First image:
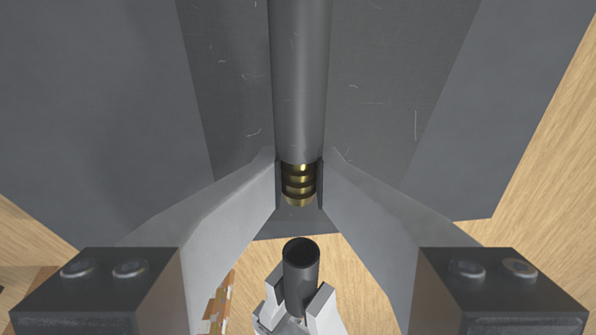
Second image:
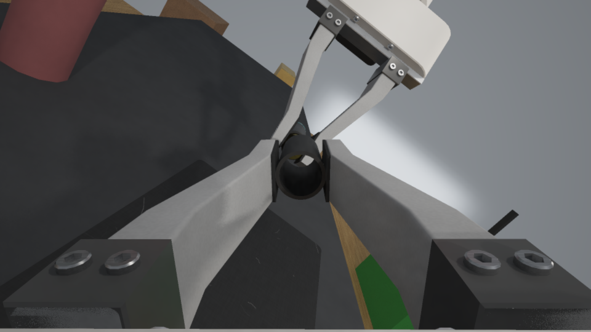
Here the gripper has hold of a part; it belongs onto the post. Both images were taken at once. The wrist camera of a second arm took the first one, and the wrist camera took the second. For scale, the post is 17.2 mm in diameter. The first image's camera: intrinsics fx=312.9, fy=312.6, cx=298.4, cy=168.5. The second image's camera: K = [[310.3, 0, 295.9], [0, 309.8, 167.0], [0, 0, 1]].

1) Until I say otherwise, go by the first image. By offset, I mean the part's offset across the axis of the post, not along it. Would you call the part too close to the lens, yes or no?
Yes
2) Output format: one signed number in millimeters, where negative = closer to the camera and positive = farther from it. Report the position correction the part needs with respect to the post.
7
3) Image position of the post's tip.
[298, 196]
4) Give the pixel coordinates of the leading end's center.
[301, 251]
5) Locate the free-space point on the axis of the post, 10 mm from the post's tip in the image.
[298, 210]
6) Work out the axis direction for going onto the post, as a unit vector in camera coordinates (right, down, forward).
[0.00, -0.77, -0.64]
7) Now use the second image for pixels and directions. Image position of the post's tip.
[293, 149]
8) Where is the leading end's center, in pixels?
[300, 152]
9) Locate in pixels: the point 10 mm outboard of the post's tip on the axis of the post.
[292, 152]
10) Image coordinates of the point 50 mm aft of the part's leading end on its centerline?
[300, 173]
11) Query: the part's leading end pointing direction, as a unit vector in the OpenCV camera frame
[0.01, -0.23, 0.97]
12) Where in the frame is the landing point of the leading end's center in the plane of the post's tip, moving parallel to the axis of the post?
[300, 143]
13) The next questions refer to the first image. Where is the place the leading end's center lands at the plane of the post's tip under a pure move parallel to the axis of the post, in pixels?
[301, 206]
